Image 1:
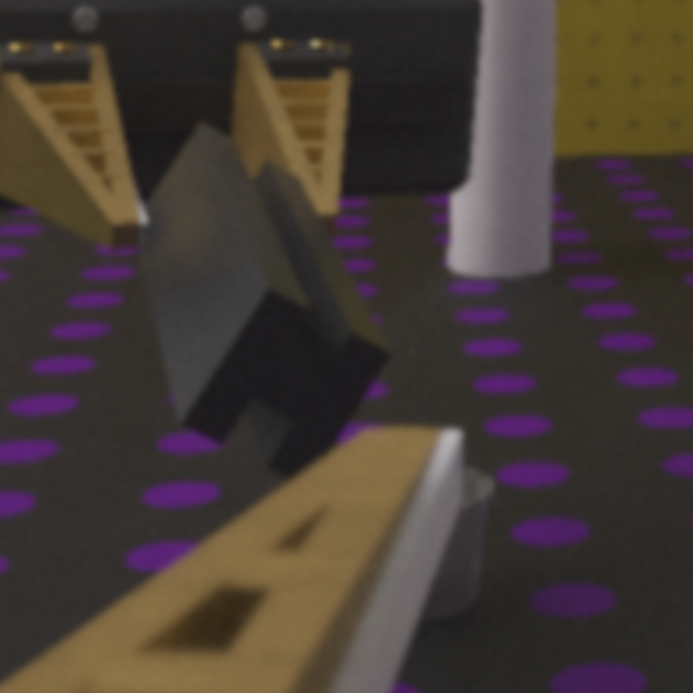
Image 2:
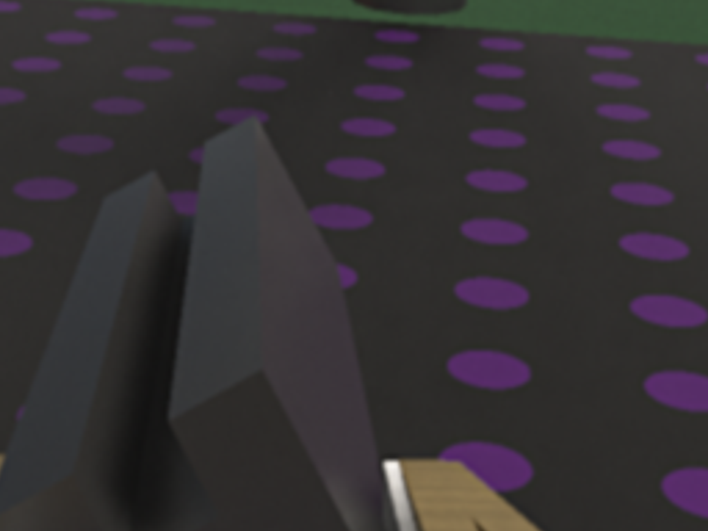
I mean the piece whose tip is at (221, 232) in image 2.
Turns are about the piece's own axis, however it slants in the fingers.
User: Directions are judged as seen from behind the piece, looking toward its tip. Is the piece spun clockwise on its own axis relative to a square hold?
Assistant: No
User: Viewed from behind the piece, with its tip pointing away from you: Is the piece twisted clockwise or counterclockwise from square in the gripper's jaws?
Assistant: Counterclockwise
